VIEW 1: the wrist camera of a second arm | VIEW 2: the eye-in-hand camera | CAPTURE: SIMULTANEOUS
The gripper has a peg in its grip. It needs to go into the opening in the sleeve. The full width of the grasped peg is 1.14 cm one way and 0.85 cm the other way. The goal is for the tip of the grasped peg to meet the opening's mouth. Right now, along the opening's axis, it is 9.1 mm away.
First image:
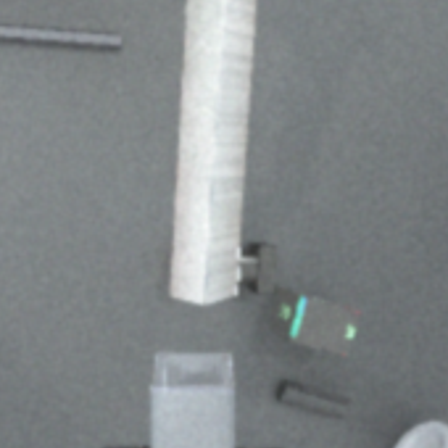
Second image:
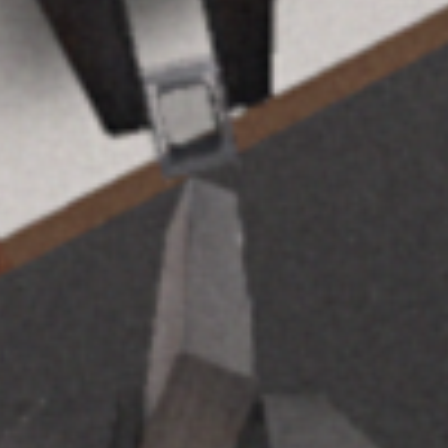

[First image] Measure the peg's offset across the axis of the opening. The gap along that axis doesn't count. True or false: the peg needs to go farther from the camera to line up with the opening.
False
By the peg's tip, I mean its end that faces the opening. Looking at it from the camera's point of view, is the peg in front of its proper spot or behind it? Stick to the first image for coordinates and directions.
behind
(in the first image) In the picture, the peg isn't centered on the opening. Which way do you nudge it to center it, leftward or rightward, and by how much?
Leftward, 1.7 mm
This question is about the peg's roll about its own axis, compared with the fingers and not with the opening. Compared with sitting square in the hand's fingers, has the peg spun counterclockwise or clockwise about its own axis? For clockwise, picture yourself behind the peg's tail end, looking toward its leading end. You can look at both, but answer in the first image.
clockwise
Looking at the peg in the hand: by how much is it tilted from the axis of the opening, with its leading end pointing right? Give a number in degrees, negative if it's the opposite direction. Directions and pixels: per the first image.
-3.2
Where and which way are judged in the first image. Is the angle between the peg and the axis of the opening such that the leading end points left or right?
left
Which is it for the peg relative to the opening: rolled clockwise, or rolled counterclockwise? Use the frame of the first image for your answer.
clockwise
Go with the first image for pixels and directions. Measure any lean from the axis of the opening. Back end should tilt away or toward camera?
toward
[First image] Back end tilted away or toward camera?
away
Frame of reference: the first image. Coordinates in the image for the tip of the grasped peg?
[203, 294]
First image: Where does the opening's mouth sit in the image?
[193, 369]
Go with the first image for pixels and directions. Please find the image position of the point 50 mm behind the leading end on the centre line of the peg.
[220, 24]
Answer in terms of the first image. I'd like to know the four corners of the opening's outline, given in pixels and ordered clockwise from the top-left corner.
[165, 355], [221, 355], [223, 384], [162, 384]
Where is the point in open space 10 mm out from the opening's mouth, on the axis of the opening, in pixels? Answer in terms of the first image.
[193, 313]
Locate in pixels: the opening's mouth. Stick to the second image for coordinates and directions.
[191, 125]
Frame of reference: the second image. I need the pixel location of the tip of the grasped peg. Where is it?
[201, 216]
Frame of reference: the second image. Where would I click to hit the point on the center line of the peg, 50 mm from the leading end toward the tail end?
[199, 305]
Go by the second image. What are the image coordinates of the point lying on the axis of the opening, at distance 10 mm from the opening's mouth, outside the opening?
[193, 131]
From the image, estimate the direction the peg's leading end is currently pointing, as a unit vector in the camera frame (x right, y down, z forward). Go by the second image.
[0.02, -0.05, 1.00]
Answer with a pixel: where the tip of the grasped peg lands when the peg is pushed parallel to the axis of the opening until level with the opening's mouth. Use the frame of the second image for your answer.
[199, 208]
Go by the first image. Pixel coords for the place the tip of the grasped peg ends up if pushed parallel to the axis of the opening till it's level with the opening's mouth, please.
[202, 340]
